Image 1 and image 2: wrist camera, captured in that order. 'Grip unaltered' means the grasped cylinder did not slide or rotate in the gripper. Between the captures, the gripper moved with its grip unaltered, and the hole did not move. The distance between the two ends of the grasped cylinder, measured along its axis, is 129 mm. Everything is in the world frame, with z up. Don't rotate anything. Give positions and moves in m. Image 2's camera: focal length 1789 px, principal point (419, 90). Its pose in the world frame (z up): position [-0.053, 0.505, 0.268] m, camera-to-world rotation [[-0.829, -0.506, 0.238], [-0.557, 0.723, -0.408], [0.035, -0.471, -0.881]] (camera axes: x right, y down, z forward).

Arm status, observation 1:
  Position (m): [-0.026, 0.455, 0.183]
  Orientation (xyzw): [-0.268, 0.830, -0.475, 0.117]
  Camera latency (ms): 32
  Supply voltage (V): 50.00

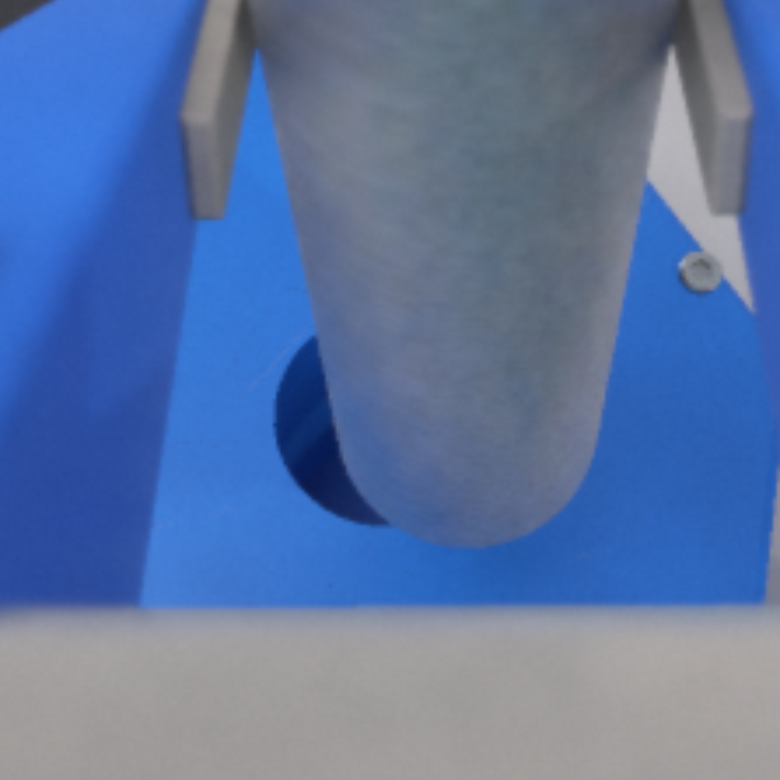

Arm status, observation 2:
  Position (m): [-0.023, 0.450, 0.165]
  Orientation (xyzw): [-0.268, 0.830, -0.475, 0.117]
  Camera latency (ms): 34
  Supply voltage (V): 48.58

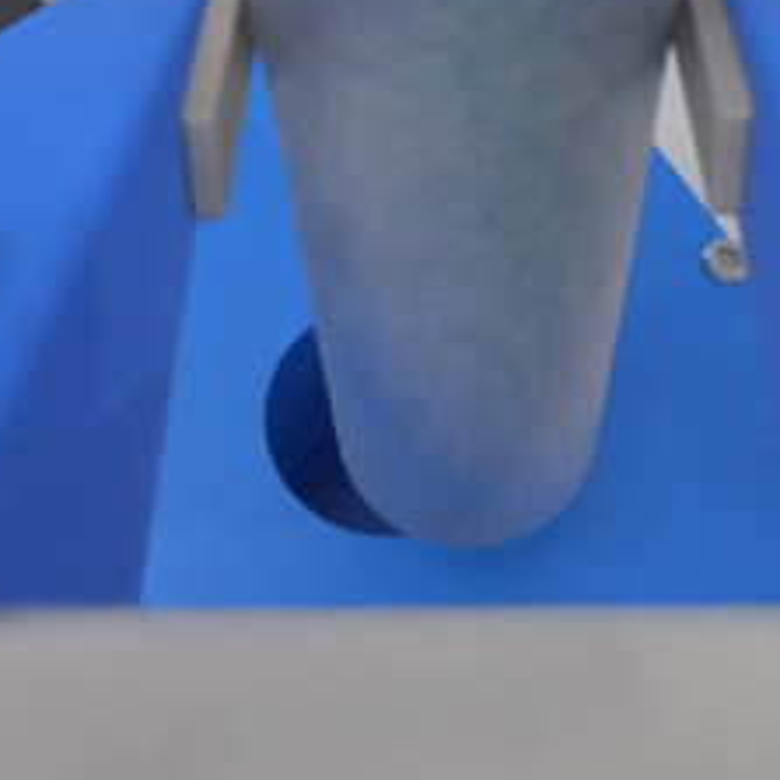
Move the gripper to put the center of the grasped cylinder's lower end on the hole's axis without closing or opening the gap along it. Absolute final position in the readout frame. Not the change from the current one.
[-0.013, 0.450, 0.165]

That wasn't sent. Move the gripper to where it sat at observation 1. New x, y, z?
[-0.026, 0.455, 0.183]

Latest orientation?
[-0.268, 0.830, -0.475, 0.117]
